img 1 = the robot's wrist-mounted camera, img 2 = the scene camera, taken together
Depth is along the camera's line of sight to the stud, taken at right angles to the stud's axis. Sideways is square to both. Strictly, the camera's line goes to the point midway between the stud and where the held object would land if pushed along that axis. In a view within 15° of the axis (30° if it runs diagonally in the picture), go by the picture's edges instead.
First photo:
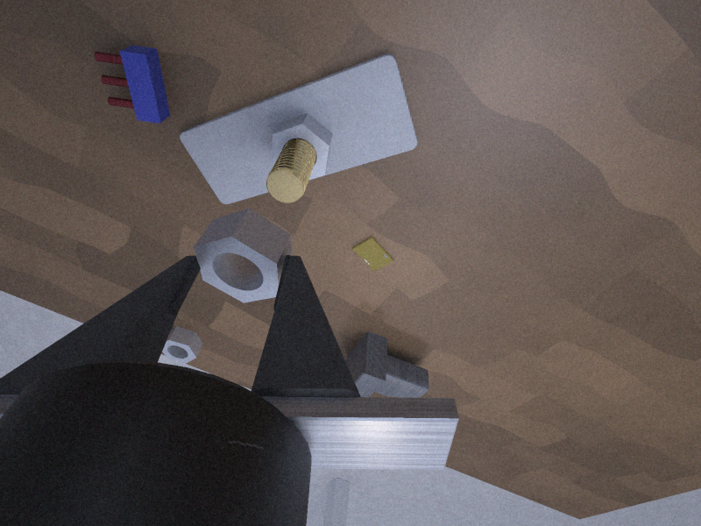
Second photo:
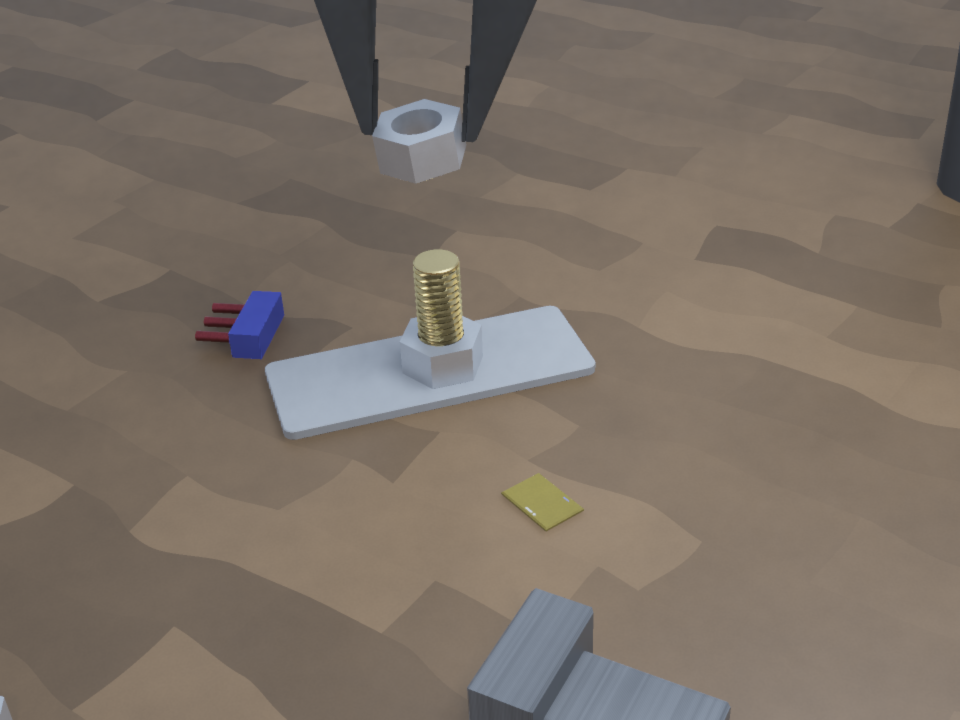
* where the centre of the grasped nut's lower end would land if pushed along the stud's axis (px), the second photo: (430, 260)
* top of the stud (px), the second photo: (436, 260)
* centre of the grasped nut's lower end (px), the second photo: (423, 159)
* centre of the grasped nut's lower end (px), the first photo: (254, 243)
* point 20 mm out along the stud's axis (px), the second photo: (433, 218)
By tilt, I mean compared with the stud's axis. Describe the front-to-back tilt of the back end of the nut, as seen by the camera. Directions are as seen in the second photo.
Leaning toward the camera
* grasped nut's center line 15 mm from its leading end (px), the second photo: (417, 126)
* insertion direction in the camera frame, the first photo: [0.11, -0.65, 0.75]
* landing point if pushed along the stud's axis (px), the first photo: (280, 187)
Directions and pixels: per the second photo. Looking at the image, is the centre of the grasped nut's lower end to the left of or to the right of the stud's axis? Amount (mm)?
left, 2.2 mm
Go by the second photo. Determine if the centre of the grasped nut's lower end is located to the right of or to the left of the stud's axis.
left
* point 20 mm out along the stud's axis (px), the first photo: (275, 209)
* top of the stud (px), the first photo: (284, 187)
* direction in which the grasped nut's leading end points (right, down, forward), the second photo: [0.14, 0.77, 0.62]
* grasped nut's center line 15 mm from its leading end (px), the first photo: (239, 268)
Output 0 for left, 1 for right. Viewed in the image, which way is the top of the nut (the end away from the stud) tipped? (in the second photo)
0
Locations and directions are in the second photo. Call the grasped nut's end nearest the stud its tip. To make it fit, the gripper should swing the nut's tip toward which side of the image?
Left
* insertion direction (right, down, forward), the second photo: [0.04, 0.82, 0.57]
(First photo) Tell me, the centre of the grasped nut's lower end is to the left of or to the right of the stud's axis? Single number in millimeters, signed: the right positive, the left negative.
-1.9
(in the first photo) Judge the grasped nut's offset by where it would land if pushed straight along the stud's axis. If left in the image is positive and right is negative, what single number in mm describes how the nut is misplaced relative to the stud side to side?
+1.9 mm
